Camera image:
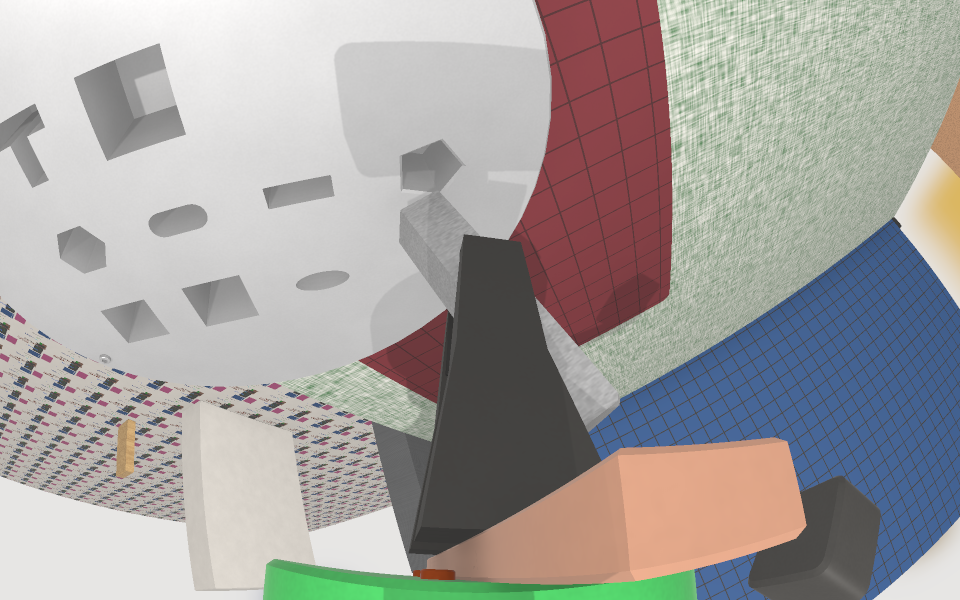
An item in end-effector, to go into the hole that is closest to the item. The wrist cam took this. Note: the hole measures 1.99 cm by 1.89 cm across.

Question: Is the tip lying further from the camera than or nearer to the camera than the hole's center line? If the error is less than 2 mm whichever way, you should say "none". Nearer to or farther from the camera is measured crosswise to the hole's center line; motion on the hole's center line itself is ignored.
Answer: Further
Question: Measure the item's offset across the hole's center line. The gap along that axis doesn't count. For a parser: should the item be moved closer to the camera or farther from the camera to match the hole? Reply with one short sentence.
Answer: It should be moved closer to the camera.
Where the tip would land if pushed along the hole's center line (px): (415, 193)
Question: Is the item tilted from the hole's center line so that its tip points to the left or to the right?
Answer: Left
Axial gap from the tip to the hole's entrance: 12 mm
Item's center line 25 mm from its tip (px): (469, 272)
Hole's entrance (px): (430, 170)
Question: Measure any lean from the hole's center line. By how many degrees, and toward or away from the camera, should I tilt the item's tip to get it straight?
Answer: 4 degrees, away from the camera.
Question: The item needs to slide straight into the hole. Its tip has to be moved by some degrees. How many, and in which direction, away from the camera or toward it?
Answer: 4 degrees, away from the camera.
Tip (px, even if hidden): (423, 217)
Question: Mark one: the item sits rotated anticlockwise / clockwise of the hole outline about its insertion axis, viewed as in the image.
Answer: clockwise
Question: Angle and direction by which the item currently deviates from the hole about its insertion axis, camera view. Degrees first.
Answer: 5° clockwise
